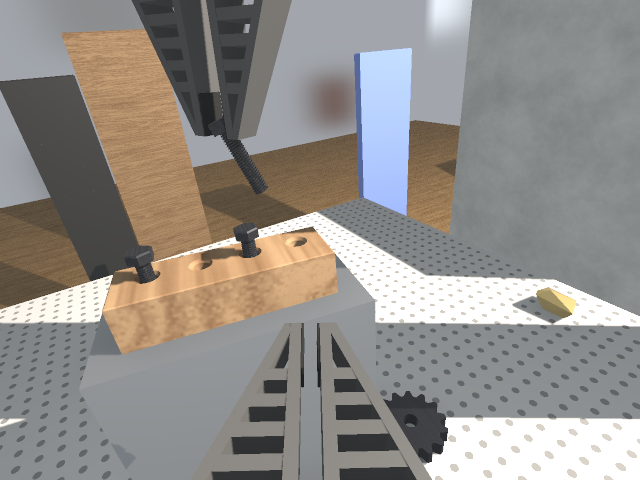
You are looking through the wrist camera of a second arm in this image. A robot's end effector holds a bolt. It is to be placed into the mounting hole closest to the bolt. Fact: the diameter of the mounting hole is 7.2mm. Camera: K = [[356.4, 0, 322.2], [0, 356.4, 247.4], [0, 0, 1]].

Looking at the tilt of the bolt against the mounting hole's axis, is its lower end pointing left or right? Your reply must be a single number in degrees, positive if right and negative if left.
+21
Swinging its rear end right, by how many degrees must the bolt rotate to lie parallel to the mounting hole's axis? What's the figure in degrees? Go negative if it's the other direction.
+21
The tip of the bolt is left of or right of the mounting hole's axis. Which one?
left
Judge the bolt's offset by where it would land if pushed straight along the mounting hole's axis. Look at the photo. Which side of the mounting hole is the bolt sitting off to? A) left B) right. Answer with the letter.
A
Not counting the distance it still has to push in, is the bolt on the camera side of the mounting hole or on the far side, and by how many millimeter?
On the camera side, 5.4 mm.
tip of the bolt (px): (262, 190)
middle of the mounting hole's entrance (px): (296, 241)
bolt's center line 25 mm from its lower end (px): (226, 131)
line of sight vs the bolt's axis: 76°
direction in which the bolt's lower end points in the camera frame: [0.43, 0.78, 0.45]
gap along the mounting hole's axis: 27.0 mm
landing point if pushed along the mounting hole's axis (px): (272, 250)
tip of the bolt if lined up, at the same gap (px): (288, 182)
